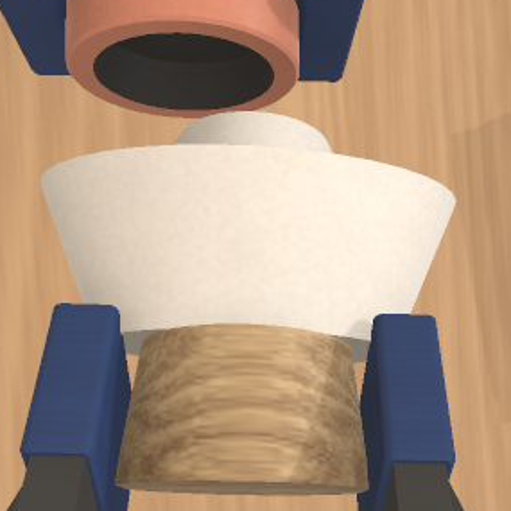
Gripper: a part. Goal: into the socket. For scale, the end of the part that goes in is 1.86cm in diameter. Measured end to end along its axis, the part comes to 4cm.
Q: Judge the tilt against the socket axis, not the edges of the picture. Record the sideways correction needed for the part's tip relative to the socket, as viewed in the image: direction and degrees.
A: Left, 2°
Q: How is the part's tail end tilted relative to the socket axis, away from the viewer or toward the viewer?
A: toward
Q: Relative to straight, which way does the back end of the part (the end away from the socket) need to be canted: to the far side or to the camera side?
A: Far side
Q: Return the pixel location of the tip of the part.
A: [253, 146]
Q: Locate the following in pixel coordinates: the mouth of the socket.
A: [185, 75]
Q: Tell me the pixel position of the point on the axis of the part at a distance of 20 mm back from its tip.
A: [248, 310]
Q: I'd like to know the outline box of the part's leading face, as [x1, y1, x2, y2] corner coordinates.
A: [178, 111, 328, 176]
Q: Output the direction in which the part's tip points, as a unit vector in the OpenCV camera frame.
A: [0.01, -0.98, 0.18]
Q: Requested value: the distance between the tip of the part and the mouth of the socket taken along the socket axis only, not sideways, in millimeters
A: 8.6
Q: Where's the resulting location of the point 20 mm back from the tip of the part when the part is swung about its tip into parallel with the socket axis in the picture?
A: [255, 313]
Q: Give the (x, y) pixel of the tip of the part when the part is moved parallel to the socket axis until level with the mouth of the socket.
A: [253, 77]
